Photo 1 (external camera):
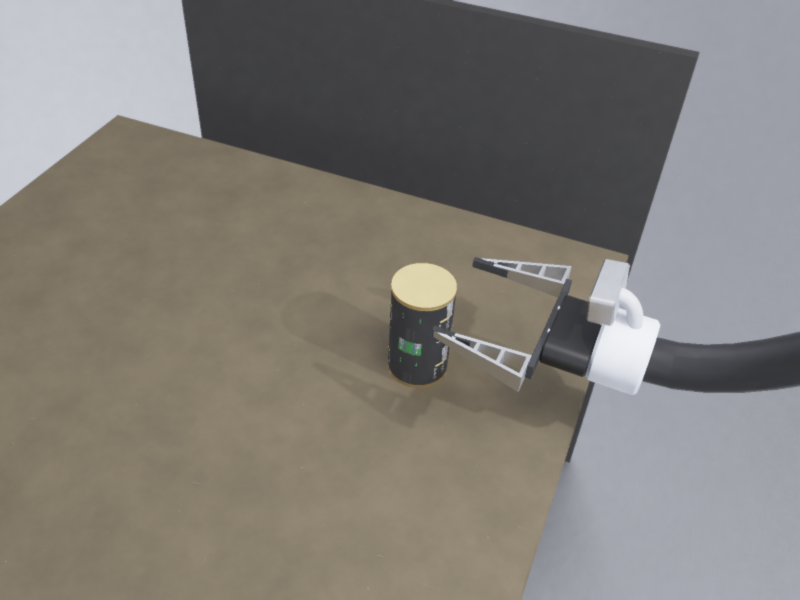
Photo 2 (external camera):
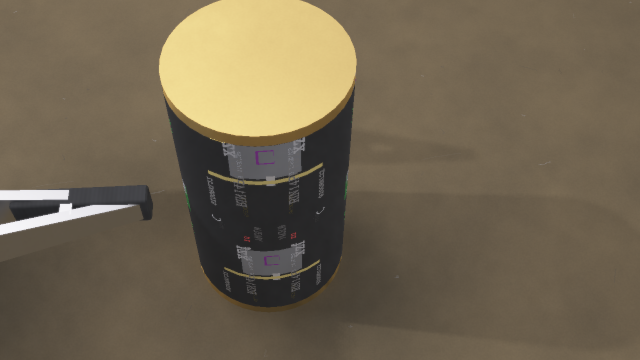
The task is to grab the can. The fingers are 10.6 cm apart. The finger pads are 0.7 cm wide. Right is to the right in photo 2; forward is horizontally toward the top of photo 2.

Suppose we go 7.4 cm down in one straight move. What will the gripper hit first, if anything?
Nothing
